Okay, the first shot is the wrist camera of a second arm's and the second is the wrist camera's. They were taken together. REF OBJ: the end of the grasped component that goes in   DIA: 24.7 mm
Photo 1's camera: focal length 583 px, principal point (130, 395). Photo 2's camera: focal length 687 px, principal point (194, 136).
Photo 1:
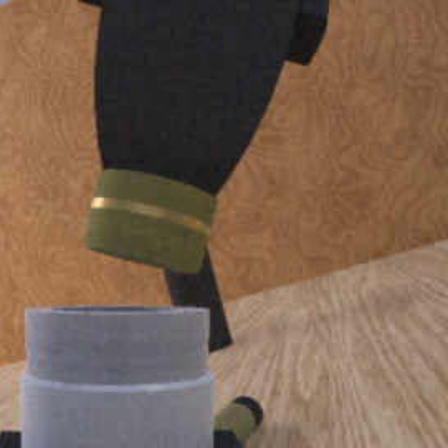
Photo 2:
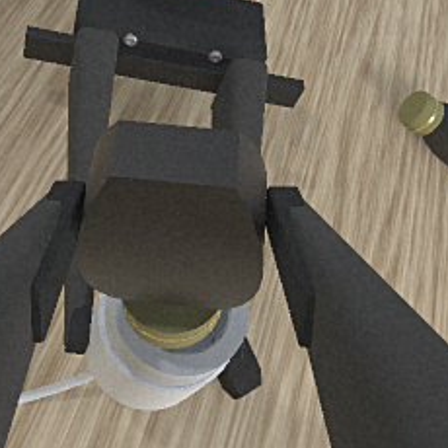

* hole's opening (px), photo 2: (182, 302)
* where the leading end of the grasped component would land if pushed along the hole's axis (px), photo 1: (140, 308)

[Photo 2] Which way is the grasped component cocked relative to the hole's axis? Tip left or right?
right

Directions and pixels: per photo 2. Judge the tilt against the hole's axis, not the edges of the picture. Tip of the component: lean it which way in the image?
Left
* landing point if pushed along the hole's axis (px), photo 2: (163, 310)

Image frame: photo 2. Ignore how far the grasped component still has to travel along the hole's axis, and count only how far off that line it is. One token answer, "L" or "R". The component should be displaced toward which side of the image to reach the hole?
R
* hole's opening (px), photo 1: (117, 309)
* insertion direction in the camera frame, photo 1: [0.00, 0.98, 0.19]
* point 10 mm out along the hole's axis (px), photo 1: (117, 259)
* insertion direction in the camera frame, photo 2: [-0.26, 0.49, 0.83]
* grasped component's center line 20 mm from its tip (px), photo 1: (164, 161)
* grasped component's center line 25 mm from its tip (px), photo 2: (173, 263)

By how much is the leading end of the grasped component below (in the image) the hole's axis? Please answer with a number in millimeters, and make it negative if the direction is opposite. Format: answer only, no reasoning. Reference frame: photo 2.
2

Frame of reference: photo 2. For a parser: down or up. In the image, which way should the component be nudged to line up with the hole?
up
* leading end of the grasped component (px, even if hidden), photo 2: (172, 299)
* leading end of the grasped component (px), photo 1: (141, 261)
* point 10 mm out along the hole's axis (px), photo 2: (192, 290)

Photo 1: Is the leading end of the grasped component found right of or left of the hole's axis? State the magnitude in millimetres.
5 mm right

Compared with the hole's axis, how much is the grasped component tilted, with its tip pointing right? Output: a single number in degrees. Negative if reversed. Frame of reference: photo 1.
-13
